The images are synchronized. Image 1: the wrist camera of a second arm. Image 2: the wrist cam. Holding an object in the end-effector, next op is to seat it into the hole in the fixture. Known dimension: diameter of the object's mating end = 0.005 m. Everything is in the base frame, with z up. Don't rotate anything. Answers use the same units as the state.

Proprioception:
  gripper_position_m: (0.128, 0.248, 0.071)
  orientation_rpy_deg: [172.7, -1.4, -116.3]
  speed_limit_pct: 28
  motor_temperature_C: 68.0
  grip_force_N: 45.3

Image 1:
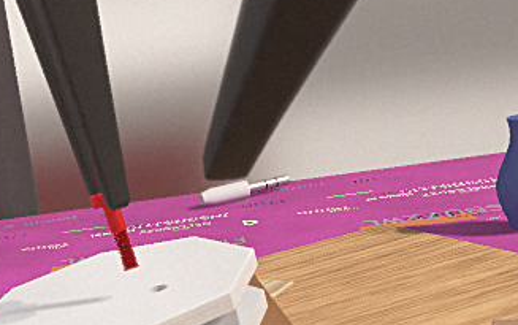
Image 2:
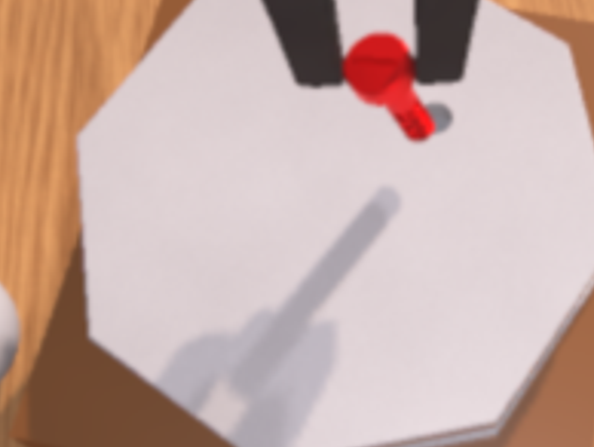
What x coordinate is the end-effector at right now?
0.128 m

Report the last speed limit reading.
28%
